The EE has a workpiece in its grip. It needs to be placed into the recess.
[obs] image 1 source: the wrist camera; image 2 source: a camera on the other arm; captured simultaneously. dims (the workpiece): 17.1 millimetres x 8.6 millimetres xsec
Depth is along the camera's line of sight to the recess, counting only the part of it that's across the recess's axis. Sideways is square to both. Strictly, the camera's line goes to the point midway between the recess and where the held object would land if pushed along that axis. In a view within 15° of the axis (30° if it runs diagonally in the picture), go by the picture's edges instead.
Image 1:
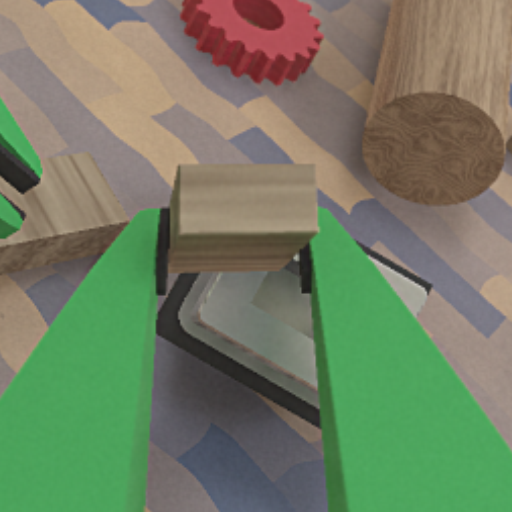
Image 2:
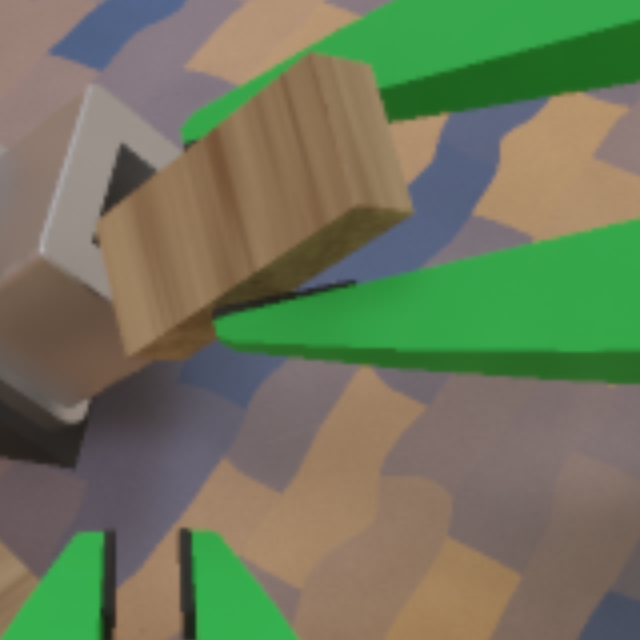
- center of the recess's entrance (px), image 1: (313, 305)
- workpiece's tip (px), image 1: (222, 244)
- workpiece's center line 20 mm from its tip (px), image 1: (234, 222)
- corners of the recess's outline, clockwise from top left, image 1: (279, 250), (377, 307), (348, 360), (250, 303)
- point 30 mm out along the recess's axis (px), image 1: (347, 302)
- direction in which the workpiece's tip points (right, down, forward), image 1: [-0.10, 0.23, 0.97]
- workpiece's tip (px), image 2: (138, 292)
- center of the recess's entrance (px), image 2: (134, 212)
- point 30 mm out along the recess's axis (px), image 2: (304, 96)
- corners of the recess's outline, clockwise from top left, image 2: (120, 141), (174, 184), (149, 285), (91, 242)
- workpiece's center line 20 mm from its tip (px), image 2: (246, 215)
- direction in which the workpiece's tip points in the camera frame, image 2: [-0.59, 0.35, 0.73]
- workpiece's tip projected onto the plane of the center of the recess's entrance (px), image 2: (103, 314)
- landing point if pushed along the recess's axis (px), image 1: (219, 246)
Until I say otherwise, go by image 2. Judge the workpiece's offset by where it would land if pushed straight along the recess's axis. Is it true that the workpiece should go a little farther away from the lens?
Yes
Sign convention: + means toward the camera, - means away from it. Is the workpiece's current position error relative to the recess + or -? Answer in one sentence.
The error is +.
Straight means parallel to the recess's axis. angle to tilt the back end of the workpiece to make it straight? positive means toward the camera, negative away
-4°
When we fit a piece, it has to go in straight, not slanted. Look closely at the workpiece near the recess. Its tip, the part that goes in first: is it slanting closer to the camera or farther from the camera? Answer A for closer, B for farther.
B
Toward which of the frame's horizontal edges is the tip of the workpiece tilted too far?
Toward the bottom edge
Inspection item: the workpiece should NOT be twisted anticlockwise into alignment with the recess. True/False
True
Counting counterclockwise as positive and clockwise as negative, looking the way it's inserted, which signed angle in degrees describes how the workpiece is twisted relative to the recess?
31°
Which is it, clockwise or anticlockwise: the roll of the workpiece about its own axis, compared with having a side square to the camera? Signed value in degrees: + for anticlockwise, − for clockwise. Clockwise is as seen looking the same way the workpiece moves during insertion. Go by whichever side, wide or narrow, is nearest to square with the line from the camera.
-30
